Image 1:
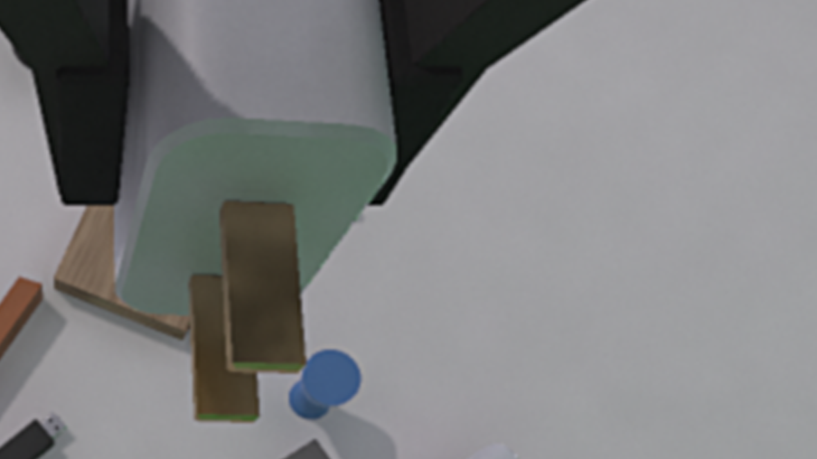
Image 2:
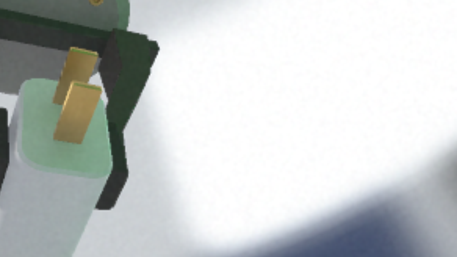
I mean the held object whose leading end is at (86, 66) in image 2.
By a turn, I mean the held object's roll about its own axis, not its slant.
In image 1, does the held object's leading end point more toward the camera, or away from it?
toward
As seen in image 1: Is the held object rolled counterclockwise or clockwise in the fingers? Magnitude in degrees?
clockwise, 5°
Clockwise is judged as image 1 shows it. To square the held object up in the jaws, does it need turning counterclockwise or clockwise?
counterclockwise
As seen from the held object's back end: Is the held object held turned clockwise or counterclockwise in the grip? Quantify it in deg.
counterclockwise, 5°
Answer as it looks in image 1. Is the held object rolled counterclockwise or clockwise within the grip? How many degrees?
clockwise, 5°
